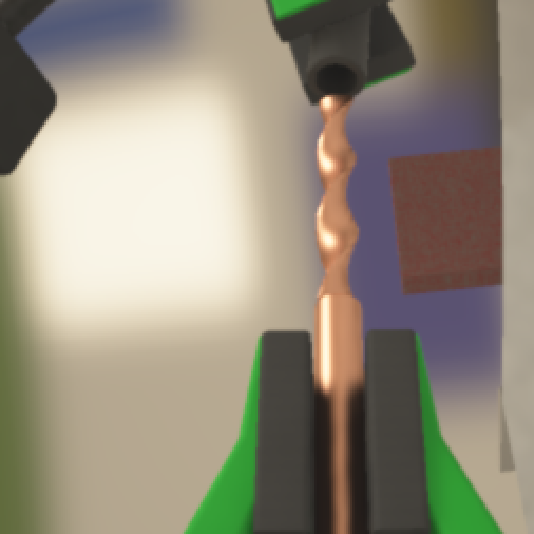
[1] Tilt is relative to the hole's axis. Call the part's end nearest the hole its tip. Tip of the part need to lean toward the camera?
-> Yes

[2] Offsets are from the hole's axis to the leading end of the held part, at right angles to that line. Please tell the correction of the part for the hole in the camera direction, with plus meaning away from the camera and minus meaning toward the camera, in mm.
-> -4 mm

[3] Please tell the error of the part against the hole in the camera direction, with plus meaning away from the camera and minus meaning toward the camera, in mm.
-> +4 mm

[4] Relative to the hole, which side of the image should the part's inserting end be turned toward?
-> Right

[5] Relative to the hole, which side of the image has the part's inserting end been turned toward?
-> Left
